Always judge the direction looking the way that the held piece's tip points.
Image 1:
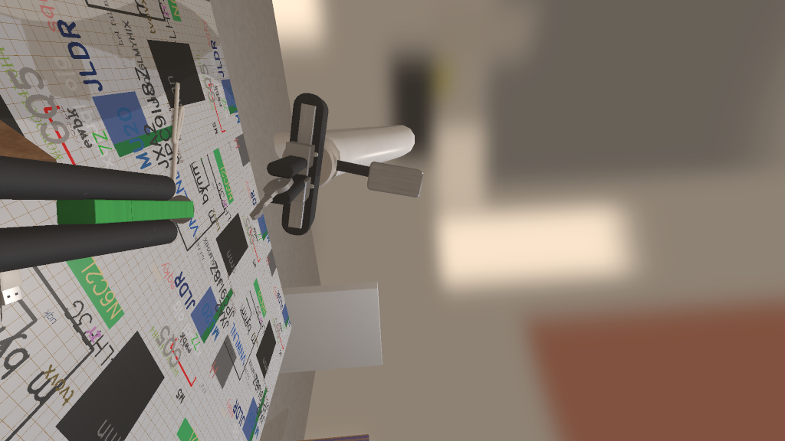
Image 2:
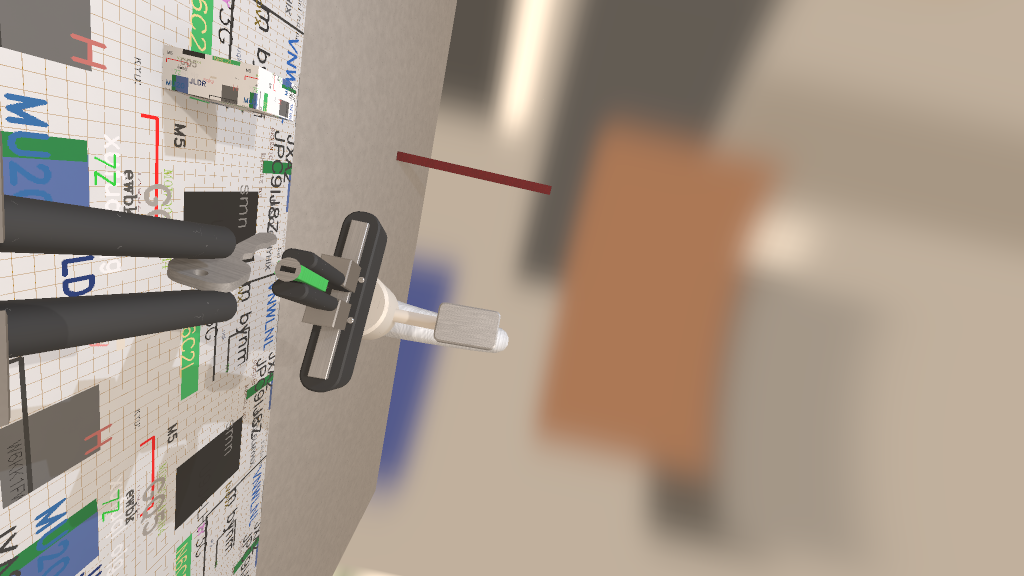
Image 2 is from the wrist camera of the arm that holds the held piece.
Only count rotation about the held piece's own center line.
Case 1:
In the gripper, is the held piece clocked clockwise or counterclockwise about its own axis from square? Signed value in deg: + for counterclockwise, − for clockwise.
-22

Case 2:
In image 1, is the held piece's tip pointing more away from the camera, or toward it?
toward
